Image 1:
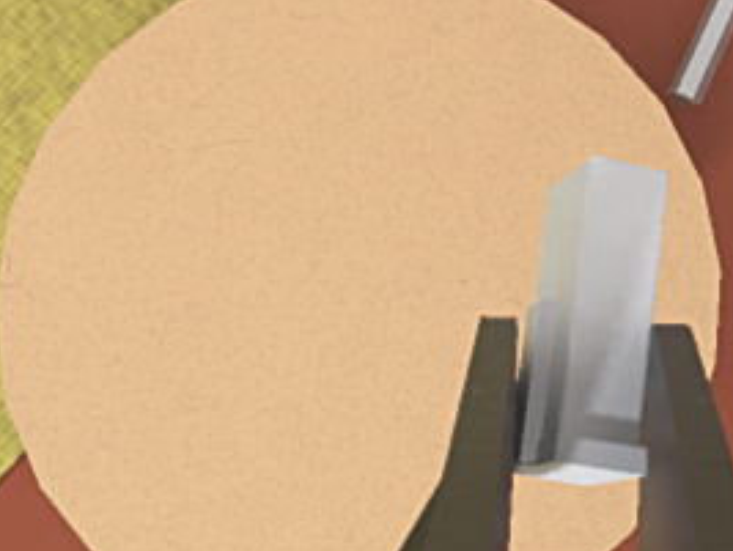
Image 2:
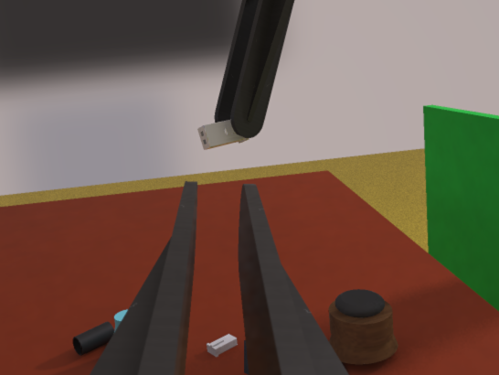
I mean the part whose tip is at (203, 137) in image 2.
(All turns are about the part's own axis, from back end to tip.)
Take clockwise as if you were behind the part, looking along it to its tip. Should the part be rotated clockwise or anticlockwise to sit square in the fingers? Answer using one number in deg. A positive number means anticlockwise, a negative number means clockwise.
18
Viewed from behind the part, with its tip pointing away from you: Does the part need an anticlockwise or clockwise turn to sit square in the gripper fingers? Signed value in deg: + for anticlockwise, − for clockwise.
18
